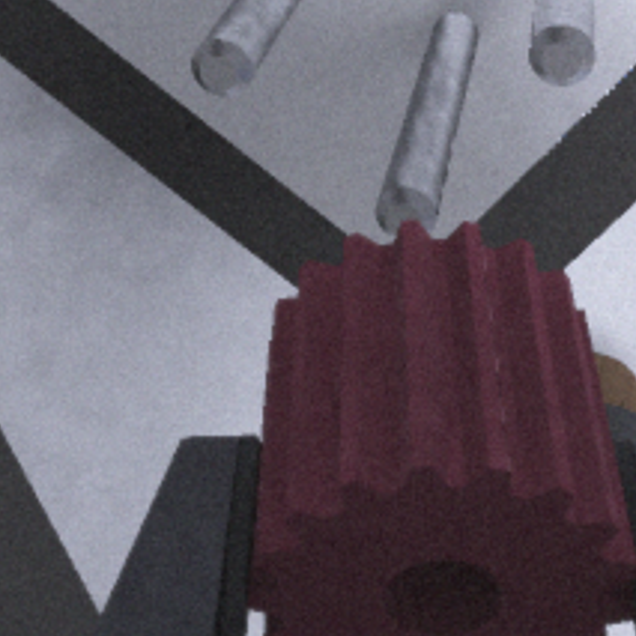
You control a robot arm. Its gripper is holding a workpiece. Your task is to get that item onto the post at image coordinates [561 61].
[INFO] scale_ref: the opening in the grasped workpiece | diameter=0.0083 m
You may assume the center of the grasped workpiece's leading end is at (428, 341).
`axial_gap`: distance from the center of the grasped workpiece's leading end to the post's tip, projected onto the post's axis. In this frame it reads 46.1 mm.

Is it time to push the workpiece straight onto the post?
Not yet. Tilt the workpiece's back end 11° left and 9° toward the camera, pivoting on its leading end. Move the workpiece 8.8 mm right and 6.7 mm toward the camera. Then push it straight on.
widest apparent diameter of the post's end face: 41 px
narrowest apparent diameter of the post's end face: 37 px
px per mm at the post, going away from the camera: 7.9
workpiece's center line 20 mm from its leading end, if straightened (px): (391, 517)
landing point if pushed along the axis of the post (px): (478, 101)
